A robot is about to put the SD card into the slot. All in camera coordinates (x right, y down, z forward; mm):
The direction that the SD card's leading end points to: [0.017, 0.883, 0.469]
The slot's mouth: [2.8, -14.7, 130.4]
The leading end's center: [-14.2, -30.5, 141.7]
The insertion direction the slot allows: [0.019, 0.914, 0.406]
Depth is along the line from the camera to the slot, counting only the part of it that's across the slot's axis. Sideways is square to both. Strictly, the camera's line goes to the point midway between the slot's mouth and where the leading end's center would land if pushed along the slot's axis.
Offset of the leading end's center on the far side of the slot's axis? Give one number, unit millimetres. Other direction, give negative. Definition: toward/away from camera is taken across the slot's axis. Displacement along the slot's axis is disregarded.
18
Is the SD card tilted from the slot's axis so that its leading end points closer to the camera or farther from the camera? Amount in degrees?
Farther, 4 deg
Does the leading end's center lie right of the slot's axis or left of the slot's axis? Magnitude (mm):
Left, 16 mm
